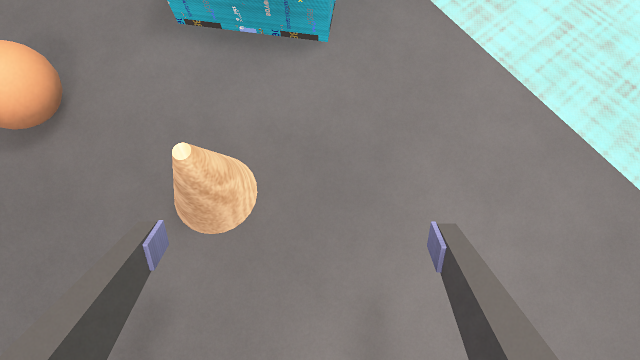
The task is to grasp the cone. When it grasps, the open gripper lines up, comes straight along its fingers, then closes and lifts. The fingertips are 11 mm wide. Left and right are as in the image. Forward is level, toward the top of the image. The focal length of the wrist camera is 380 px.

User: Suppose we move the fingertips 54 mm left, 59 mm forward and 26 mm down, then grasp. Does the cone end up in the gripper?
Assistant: Yes.
